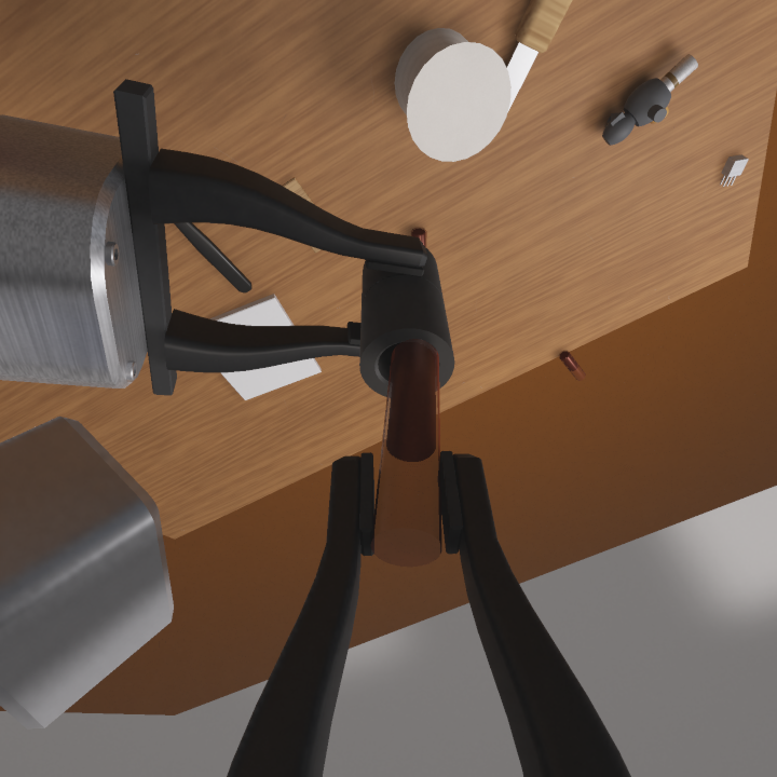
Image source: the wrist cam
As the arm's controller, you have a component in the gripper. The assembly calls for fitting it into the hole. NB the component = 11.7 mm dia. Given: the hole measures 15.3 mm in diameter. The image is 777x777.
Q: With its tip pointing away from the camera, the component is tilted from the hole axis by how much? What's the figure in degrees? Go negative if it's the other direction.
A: 3.8

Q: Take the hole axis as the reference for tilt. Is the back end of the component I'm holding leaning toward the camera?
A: Yes.

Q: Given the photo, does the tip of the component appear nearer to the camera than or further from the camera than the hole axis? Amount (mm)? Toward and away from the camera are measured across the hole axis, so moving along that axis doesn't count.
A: Nearer, 5.8 mm

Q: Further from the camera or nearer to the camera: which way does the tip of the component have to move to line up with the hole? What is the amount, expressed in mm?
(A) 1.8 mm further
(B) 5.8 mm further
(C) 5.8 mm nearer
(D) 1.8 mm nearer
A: B

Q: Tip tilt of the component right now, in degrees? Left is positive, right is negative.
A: -5.0°

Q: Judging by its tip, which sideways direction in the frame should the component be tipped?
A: Left

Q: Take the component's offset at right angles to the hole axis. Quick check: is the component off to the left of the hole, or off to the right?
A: It's off to the right.

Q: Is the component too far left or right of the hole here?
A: right
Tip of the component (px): [415, 356]
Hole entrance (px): [407, 366]
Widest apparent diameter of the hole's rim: 58 px
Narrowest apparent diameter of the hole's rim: 44 px
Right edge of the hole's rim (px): [436, 364]
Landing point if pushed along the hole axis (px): [414, 348]
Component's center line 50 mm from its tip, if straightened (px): [433, 543]
